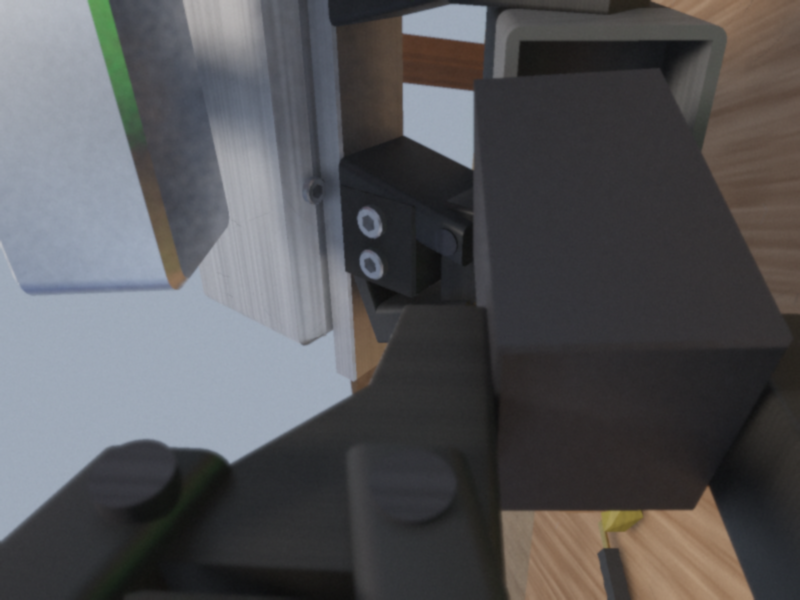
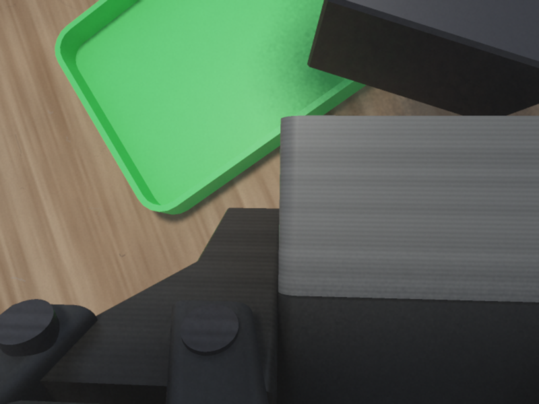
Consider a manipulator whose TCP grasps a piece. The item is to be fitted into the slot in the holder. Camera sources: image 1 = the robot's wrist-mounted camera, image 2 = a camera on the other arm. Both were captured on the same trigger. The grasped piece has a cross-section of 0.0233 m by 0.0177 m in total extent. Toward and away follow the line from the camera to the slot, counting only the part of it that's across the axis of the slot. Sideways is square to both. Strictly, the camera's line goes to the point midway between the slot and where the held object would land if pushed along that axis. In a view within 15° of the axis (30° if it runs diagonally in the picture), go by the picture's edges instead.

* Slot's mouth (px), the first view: [597, 158]
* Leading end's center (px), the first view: [553, 170]
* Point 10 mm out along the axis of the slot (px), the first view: [617, 188]
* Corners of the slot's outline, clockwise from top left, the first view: [519, 40], [713, 39], [664, 258], [503, 255]
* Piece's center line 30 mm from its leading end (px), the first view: [602, 397]
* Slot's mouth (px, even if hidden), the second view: [408, 135]
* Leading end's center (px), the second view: [422, 74]
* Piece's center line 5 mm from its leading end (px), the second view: [437, 27]
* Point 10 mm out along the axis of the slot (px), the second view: [410, 48]
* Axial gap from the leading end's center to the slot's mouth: 5 mm
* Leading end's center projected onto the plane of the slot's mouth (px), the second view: [421, 126]
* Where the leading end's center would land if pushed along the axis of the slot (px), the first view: [547, 156]

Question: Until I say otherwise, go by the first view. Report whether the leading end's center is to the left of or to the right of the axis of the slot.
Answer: Left

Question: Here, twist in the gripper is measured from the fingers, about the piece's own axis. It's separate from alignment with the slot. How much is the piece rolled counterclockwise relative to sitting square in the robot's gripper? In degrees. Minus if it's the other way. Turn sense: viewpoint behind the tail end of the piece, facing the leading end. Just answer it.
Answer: 3

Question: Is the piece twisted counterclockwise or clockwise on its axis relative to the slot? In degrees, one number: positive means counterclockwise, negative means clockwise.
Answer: 3

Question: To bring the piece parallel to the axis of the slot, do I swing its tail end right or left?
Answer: Right

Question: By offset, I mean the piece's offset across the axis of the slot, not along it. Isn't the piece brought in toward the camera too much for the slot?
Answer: Yes

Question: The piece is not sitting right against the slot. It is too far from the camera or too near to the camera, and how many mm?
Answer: Too near to the camera, by 3 mm.

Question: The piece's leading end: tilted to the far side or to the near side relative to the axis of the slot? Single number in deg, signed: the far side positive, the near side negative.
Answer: -15

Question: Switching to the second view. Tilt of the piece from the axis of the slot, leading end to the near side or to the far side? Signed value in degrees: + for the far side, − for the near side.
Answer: -6

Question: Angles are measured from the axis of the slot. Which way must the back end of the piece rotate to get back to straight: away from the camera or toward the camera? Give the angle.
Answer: Toward the camera, 6°
